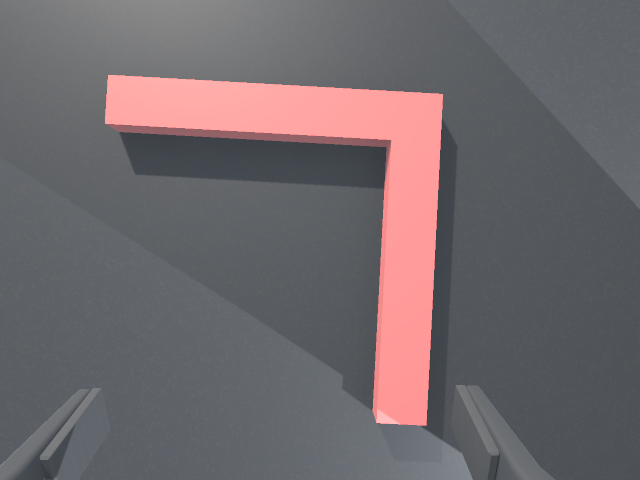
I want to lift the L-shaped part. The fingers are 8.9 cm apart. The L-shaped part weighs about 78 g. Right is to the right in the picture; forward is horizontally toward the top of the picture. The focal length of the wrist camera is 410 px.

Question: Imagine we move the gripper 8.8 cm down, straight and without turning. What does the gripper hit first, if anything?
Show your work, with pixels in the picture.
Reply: Path of the gripper's tip: (280, 406) to (297, 334)
Height above the table: 9.4 cm to 0.6 cm
After 7.9 cm, a finger hits the L-shaped part at (395, 349).
Answer: The L-shaped part

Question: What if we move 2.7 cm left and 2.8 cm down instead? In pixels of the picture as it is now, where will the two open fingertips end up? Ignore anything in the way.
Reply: (69, 374) and (342, 372)

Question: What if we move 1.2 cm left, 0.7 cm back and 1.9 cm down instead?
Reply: (99, 407) and (392, 404)

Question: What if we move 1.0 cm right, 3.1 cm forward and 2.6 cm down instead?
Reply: (181, 279) and (457, 277)

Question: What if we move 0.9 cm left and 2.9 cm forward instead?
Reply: (74, 293) and (418, 290)

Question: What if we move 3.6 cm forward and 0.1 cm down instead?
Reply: (110, 269) and (450, 266)
